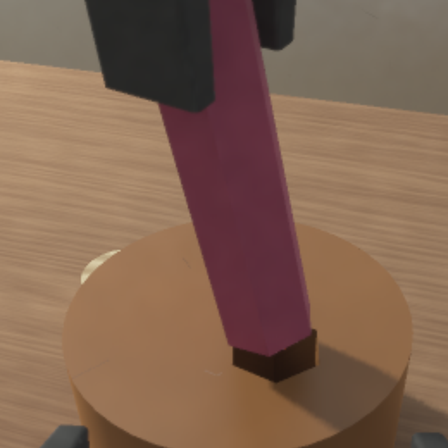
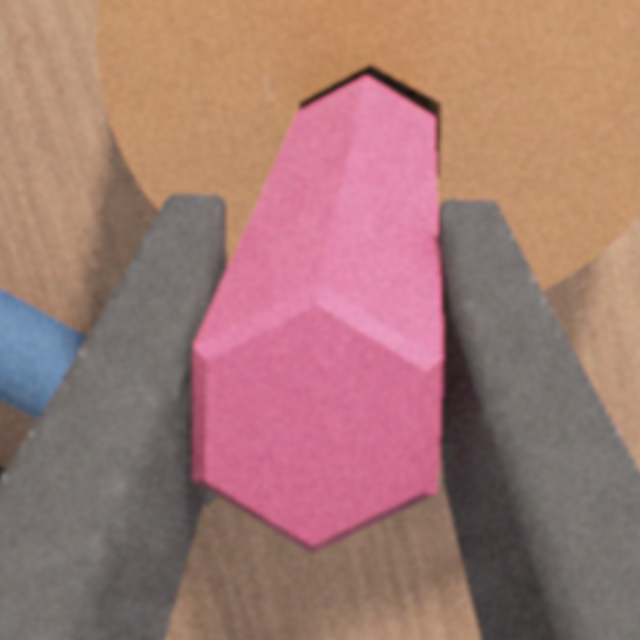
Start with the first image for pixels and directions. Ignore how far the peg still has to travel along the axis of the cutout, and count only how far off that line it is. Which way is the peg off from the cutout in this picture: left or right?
left
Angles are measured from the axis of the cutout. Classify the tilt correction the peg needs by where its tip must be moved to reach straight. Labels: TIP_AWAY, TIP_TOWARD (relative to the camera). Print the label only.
TIP_AWAY
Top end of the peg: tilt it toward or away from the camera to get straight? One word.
toward
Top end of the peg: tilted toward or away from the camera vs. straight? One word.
away
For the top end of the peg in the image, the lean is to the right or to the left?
left
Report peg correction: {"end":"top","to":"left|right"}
{"end":"top","to":"right"}
